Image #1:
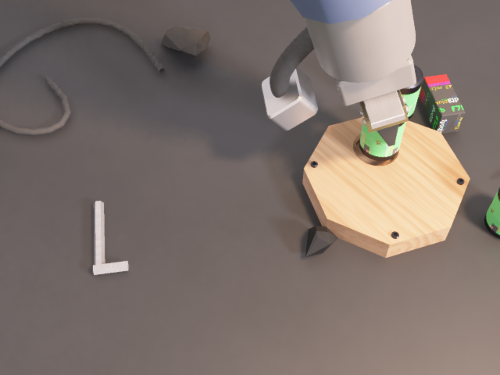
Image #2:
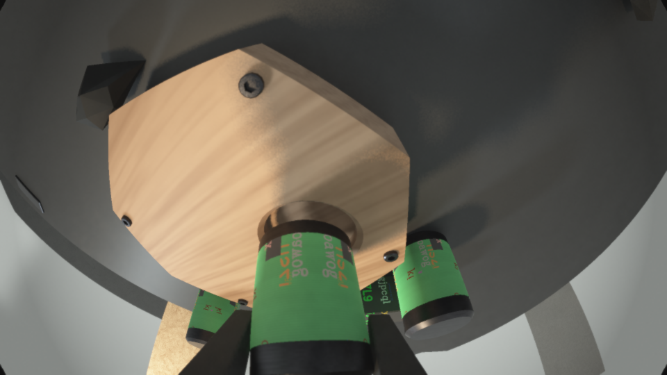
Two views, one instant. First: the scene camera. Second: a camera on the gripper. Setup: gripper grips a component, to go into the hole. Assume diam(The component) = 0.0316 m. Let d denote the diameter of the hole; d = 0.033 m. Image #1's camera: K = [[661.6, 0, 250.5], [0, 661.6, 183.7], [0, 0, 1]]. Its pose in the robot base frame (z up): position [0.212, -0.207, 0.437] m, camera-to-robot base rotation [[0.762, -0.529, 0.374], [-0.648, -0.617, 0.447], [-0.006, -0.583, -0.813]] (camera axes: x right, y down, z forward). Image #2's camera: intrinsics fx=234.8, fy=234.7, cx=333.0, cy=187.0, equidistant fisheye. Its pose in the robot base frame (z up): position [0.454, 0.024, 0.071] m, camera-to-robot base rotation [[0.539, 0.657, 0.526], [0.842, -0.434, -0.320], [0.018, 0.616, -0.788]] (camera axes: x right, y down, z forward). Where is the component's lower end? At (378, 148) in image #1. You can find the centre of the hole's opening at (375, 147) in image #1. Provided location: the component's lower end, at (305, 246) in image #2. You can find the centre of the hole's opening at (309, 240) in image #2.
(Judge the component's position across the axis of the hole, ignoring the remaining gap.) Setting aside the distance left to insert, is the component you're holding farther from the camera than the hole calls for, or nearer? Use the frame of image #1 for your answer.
Nearer

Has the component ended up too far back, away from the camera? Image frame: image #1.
No

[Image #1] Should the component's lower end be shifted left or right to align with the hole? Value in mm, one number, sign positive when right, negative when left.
-2.2

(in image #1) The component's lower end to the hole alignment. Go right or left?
left

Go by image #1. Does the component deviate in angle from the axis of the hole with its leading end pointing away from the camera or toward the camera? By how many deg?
toward, 5 degrees

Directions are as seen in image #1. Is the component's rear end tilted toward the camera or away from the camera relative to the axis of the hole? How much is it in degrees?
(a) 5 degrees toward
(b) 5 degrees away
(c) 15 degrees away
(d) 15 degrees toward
b

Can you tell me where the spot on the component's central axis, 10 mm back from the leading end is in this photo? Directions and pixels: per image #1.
(380, 139)

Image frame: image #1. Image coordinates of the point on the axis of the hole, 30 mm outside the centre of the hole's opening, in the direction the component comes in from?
(381, 123)

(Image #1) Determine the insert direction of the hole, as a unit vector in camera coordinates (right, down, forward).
[0.01, 0.58, 0.81]

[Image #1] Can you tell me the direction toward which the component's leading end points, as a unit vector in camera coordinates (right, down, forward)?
[0.00, 0.65, 0.76]

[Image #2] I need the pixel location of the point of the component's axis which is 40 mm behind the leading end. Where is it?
(311, 364)

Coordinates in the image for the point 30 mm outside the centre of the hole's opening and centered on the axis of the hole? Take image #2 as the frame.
(305, 323)

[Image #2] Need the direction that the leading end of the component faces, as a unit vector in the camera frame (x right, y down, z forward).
[-0.10, -0.63, 0.77]

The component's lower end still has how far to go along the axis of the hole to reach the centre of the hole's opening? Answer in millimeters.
1.4 mm

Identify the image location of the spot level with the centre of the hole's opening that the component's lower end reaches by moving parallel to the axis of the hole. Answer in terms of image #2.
(305, 243)

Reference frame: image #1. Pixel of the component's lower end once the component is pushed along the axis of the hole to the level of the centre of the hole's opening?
(378, 149)

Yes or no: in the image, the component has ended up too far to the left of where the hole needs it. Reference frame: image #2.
Yes

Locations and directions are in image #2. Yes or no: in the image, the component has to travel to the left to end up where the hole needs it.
No
